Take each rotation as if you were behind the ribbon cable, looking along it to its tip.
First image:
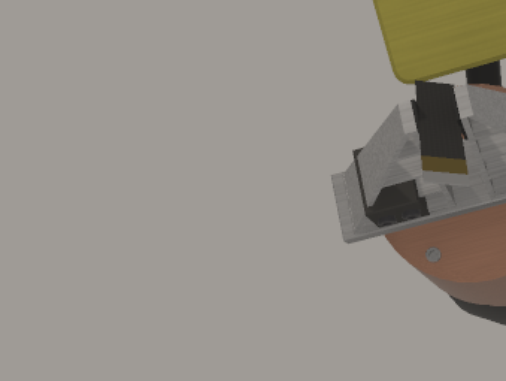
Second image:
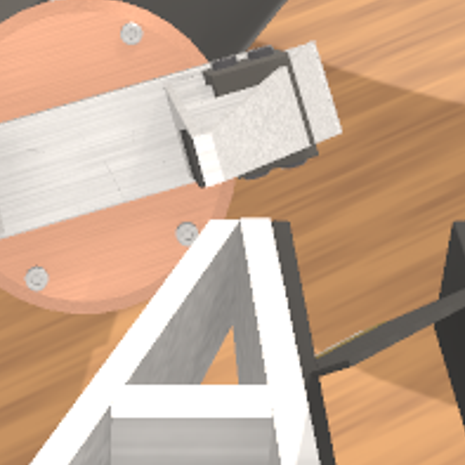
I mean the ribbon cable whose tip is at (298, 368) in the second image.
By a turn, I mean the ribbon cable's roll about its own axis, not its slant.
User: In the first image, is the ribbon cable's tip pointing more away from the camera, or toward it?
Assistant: toward
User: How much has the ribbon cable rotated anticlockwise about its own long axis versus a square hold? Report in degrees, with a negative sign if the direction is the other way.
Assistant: 25
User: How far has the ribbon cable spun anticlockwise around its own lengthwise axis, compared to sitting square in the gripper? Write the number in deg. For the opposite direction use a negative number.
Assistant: 25
